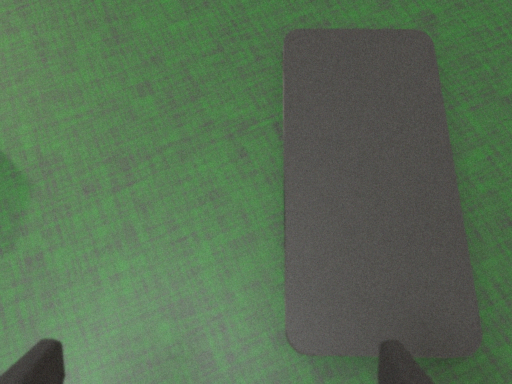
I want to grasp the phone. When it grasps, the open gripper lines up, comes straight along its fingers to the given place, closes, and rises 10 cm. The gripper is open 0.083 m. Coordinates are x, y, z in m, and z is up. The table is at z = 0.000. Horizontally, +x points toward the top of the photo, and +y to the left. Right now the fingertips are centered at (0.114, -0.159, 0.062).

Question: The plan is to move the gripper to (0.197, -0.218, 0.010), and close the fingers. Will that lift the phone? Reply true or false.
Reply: true
